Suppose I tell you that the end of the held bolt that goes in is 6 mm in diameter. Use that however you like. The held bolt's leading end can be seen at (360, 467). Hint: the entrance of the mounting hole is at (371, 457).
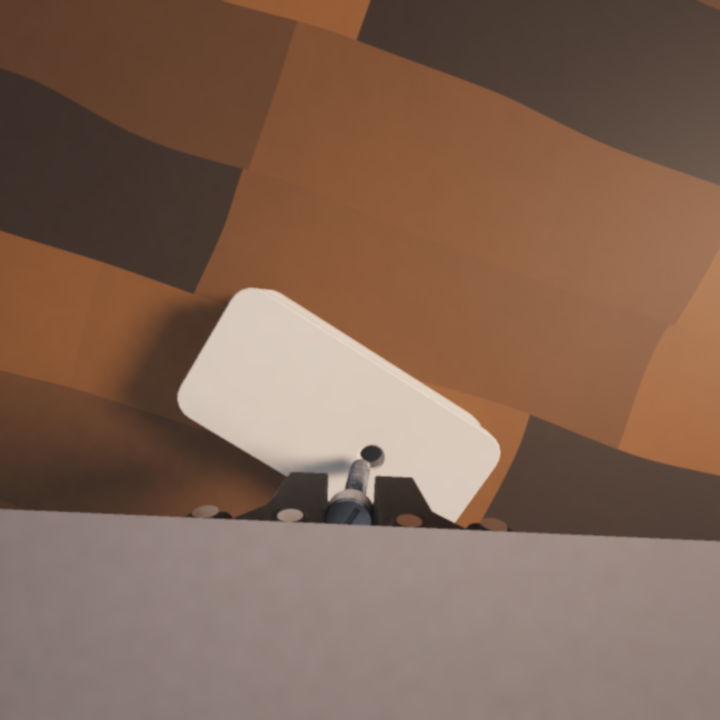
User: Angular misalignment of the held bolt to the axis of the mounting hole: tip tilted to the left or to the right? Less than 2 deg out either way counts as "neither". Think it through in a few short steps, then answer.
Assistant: Tip at (360, 467)
30 mm back along its center line: (349, 516)
If it were straight, that would be at (360, 518)
The difference has a component of 10.9 px to the left
At about 4.32 px/mm, that's 10.9 / 4.32 = 2.5 mm
Its rear end leans asin(2.5 / 30) = 5° that way, so its tip points to the right
Answer: Right
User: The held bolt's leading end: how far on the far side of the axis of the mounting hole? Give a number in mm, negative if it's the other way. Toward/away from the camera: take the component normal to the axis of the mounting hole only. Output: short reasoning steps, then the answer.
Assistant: Tip at (360, 467), mounting hole at (371, 457)
Gap along the axis ≈ 3.6 mm
Pushed straight in, it lands at (360, 463)
Its miss has a component of 5.7 px further from the camera
Scale that way ≈ 3.09 px/mm
Offset = 5.7 / 3.09 = 1.8 mm
Answer: 1.8
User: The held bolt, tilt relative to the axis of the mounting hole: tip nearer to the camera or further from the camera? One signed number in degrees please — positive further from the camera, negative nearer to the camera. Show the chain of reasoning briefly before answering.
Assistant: Tip at (360, 467)
30 mm back along its center line: (349, 516)
If it were straight, that would be at (360, 518)
The difference has a component of 1.7 px nearer to the camera
At about 4.04 px/mm, that's 1.7 / 4.04 = 0.4 mm
Its rear end leans asin(0.4 / 30) = 1° that way, so its tip points further from the camera
Answer: 1
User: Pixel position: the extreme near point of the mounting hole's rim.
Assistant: (370, 445)
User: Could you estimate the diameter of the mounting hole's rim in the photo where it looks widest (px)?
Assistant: 24 px
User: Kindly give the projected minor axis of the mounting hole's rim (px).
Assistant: 23 px
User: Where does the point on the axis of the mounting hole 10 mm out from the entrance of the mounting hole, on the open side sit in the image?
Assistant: (372, 470)
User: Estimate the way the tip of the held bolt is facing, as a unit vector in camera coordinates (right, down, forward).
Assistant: [0.09, -0.14, 0.99]
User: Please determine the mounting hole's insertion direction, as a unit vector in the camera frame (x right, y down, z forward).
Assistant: [0.00, -0.15, 0.99]
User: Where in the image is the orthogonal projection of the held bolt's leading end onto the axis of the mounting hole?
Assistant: (371, 461)
